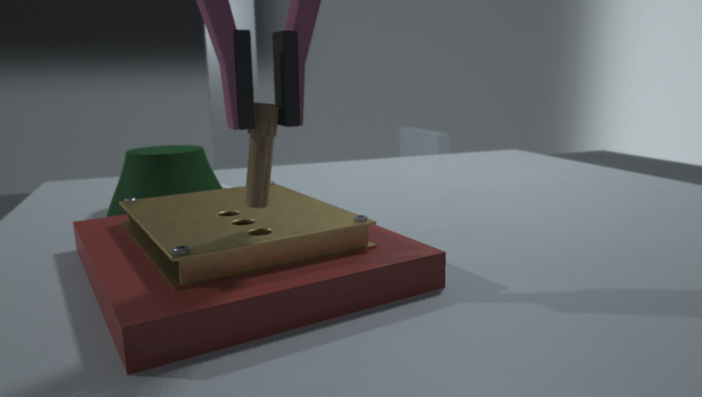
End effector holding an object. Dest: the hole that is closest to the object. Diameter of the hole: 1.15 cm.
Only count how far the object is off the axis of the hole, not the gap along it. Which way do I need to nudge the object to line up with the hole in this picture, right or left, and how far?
Right, 1 mm
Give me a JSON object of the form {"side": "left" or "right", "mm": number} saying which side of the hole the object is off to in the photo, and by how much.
{"side": "left", "mm": 1}
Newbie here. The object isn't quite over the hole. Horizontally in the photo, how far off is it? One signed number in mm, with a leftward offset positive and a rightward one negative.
+1 mm
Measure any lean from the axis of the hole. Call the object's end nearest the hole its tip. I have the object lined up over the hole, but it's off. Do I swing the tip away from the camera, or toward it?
Away from the camera.
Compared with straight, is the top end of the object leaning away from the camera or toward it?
Away
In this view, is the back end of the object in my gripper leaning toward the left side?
No
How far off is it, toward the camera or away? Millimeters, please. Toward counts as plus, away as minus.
-3 mm
